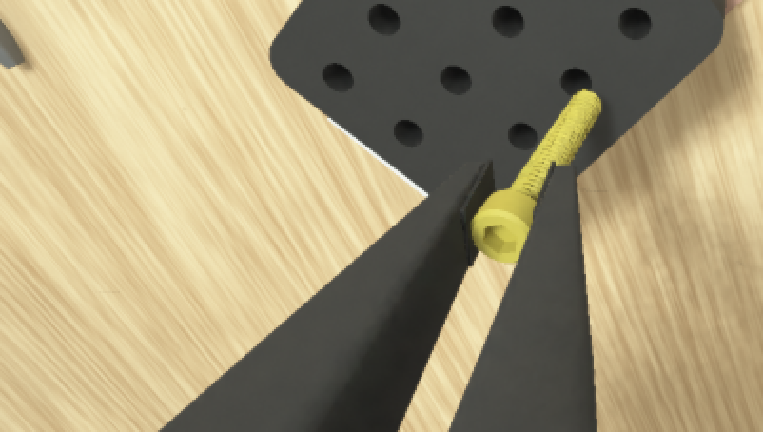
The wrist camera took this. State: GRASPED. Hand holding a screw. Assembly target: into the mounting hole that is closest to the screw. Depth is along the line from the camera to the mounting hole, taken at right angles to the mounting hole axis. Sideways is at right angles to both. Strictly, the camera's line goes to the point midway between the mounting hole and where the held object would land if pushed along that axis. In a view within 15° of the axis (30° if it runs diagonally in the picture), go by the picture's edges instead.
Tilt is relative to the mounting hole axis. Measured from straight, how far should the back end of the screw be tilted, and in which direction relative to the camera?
5°, toward the camera

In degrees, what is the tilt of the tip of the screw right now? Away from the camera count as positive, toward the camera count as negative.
-5°

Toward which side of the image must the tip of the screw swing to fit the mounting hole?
Left

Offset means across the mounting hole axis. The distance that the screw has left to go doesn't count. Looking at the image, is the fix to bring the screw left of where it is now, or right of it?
The fix is to bring it left.
